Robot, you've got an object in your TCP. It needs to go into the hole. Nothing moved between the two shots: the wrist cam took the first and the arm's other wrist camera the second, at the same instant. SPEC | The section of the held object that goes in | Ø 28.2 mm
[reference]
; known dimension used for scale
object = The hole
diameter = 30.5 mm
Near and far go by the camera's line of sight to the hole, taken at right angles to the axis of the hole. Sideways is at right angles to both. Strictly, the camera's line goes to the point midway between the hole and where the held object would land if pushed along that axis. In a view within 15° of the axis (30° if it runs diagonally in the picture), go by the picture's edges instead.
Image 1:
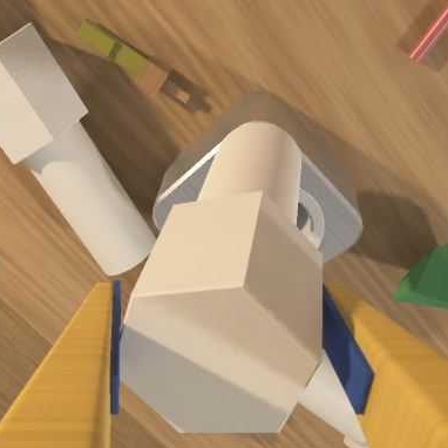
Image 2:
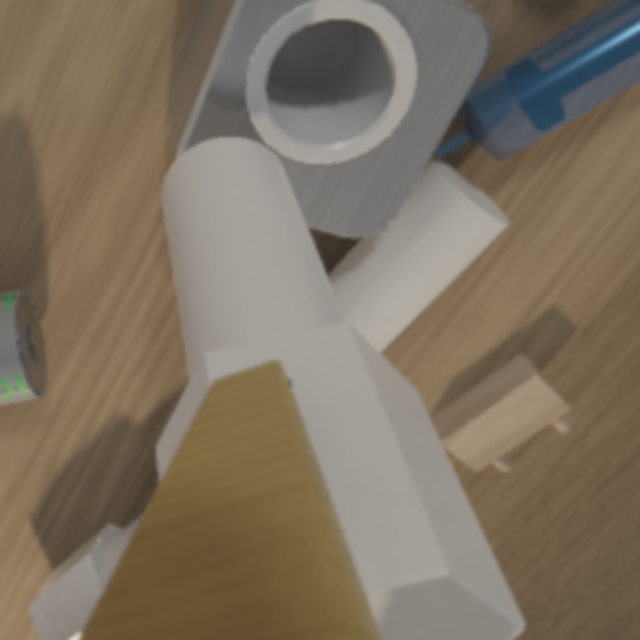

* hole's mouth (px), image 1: (269, 230)
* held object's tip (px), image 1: (257, 164)
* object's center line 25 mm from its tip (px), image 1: (249, 196)
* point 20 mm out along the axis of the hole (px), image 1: (269, 257)
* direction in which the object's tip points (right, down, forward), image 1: [0.27, -0.55, 0.79]
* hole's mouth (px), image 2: (332, 86)
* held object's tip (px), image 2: (224, 192)
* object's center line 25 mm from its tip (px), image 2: (244, 262)
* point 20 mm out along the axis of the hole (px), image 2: (355, 122)
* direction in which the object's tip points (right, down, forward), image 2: [-0.17, -0.60, 0.78]
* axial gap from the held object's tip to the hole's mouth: 13 mm
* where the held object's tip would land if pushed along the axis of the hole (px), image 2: (218, 165)
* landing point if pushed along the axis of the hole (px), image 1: (257, 150)
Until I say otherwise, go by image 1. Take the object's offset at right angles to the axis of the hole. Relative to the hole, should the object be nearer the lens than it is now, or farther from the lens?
Farther
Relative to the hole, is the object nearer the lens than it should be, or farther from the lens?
Nearer
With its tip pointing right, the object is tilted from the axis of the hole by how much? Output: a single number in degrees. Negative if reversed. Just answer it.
4.6
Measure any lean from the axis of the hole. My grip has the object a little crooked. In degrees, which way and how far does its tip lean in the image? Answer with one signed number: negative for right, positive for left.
-4.6°
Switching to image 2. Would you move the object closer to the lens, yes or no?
Yes
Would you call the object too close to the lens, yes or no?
No
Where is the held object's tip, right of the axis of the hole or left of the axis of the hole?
left
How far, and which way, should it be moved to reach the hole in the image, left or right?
31 mm right
